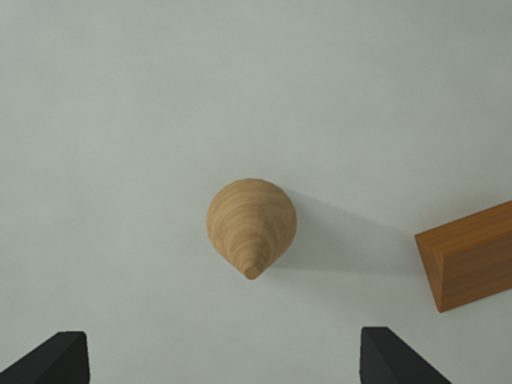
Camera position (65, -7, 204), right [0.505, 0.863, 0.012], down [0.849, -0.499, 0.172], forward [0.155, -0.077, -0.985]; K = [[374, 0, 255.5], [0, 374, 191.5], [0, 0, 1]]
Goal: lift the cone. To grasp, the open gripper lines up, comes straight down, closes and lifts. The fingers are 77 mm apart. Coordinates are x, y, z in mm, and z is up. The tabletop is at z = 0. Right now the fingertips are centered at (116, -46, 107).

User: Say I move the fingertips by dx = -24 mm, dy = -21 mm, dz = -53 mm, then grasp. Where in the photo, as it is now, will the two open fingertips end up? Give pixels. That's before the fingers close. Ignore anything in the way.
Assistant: (68, 258) and (252, 255)

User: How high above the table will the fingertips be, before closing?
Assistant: 54 mm

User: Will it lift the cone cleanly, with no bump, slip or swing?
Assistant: No.

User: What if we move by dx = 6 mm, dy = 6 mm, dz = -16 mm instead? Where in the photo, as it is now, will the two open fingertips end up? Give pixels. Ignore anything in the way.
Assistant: (135, 332) and (371, 328)

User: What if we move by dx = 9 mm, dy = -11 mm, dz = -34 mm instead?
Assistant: (117, 333) and (320, 330)
